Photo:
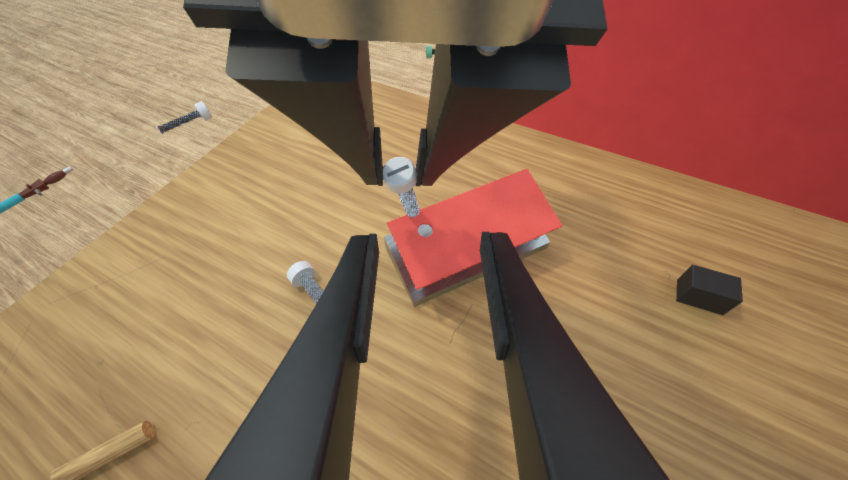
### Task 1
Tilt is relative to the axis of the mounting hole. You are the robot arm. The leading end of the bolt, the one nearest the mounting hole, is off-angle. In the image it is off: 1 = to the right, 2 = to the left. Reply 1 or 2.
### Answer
1

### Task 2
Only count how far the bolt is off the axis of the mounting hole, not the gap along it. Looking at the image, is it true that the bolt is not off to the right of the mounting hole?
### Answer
Yes

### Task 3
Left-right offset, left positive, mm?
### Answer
8.3 mm

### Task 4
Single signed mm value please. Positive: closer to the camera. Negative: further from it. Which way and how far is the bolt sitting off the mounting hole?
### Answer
-8.6
